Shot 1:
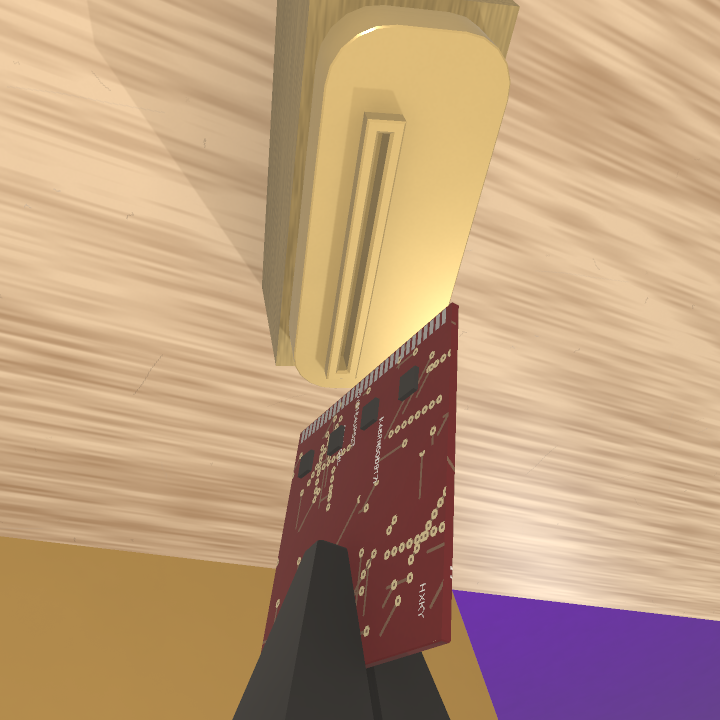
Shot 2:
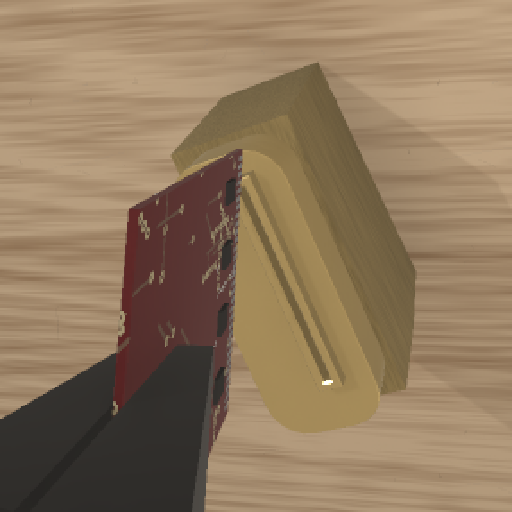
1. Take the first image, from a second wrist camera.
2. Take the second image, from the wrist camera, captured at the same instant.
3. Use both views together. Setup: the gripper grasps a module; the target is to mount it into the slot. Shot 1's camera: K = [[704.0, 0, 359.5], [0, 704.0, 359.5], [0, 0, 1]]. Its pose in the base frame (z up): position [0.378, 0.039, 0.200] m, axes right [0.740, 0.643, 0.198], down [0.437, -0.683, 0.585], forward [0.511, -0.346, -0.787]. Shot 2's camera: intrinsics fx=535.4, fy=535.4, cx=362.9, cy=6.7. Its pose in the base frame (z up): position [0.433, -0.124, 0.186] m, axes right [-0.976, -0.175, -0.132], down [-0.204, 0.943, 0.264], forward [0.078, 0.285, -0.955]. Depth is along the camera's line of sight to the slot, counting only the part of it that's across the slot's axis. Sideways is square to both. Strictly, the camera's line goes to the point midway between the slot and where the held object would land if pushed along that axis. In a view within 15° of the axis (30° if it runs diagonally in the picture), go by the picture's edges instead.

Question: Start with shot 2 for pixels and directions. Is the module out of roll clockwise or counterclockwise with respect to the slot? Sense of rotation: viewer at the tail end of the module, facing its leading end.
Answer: clockwise
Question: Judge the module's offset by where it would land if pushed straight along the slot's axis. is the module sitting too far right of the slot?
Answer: no
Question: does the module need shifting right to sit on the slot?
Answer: yes
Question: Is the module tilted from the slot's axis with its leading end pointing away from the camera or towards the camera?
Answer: away
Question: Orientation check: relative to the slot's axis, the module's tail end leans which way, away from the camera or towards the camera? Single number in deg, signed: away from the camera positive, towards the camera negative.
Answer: -19
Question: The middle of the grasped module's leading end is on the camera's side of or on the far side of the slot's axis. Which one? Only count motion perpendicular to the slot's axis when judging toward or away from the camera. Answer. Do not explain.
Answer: camera's side
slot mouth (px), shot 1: [361, 268]
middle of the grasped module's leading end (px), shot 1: [368, 377]
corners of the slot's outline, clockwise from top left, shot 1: [379, 136], [390, 137], [347, 370], [338, 370]
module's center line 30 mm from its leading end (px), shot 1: [354, 500]
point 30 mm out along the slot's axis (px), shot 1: [389, 357]
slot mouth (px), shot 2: [284, 287]
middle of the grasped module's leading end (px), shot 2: [232, 275]
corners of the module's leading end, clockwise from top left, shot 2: [236, 152], [242, 153], [228, 405], [222, 405]
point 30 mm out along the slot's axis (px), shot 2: [243, 374]
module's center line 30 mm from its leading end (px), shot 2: [193, 333]
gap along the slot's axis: 17 mm
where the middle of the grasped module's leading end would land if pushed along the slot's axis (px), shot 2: [258, 235]
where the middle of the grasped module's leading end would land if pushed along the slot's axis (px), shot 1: [354, 327]
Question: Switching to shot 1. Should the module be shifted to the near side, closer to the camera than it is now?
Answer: Yes
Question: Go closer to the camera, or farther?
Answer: Closer.
